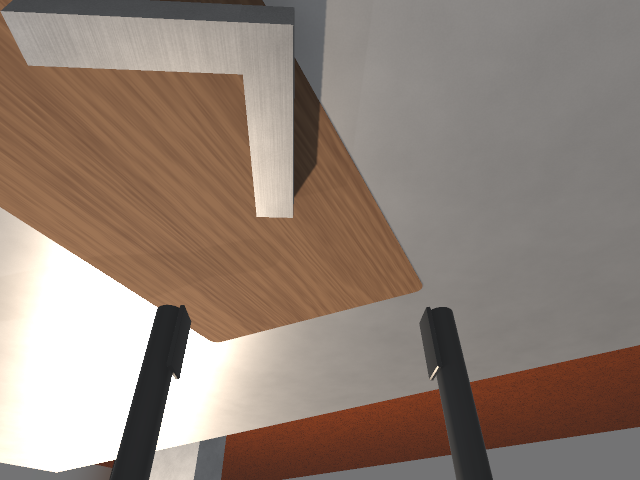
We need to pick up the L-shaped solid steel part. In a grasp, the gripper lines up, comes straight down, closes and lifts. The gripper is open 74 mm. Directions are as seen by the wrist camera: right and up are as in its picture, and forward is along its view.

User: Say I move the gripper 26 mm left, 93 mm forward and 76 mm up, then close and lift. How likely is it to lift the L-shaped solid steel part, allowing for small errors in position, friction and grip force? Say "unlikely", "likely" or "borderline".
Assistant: borderline
